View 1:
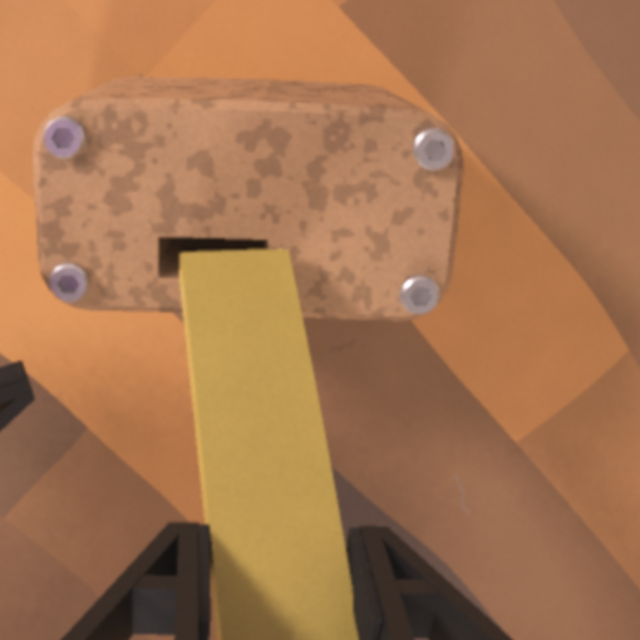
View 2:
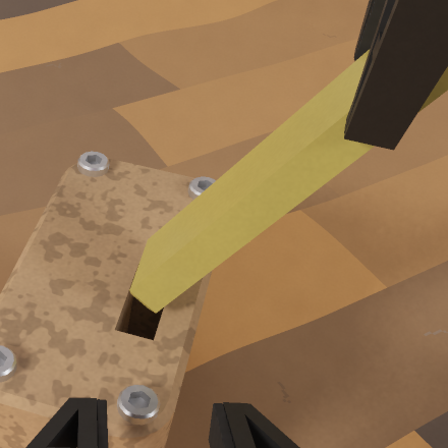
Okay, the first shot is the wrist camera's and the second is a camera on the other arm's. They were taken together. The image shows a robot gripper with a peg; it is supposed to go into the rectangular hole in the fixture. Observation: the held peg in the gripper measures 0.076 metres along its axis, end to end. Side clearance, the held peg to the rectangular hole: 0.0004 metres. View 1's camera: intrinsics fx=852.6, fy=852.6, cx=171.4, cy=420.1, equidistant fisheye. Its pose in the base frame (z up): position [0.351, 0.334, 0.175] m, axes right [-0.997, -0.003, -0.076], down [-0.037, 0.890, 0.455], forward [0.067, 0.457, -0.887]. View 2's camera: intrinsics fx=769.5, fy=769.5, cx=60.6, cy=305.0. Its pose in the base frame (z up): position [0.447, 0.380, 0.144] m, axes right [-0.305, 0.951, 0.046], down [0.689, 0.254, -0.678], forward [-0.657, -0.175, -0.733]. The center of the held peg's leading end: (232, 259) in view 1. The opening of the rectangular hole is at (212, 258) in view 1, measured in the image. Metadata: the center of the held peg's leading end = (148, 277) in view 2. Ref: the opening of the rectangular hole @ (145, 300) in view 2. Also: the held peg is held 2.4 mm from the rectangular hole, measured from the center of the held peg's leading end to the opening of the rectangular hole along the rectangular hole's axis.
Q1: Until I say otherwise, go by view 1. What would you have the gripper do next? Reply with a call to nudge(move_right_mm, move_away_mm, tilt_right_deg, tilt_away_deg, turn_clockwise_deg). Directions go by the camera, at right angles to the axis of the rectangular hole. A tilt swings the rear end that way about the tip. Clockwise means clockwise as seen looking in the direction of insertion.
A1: nudge(-3.1, 0.8, -10, -33, -1)
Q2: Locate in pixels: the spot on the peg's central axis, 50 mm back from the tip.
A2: (278, 574)
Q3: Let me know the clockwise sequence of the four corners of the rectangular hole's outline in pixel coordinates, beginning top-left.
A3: (157, 236), (268, 239), (266, 280), (157, 277)
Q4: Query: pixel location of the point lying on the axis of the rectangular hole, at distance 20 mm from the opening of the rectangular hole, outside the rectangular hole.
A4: (207, 300)
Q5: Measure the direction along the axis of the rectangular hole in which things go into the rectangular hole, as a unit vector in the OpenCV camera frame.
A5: [0.08, -0.46, 0.89]
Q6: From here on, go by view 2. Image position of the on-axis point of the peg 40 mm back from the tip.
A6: (336, 124)
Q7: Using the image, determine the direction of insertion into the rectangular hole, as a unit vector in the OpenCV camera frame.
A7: [-0.05, 0.68, 0.73]
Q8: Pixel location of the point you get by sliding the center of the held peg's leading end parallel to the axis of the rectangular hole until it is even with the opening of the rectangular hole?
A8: (146, 287)
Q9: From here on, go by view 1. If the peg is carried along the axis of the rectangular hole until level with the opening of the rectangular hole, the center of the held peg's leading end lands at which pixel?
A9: (232, 255)
